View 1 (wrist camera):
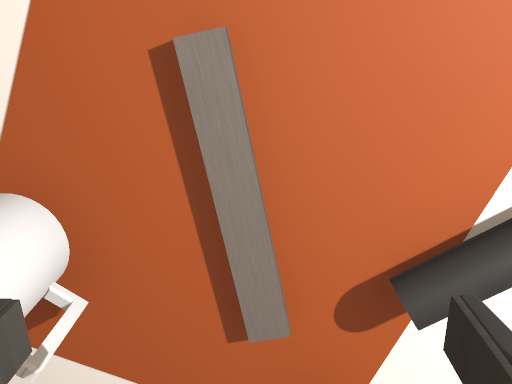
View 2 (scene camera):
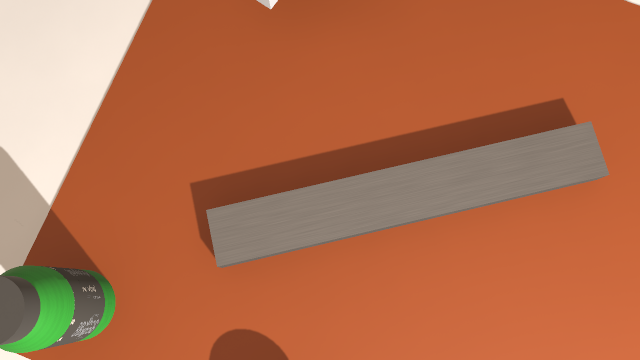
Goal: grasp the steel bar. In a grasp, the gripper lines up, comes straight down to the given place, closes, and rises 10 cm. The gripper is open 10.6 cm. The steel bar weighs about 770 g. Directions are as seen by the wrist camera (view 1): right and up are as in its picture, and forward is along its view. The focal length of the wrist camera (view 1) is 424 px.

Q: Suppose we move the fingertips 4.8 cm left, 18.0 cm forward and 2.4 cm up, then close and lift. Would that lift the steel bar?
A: No.
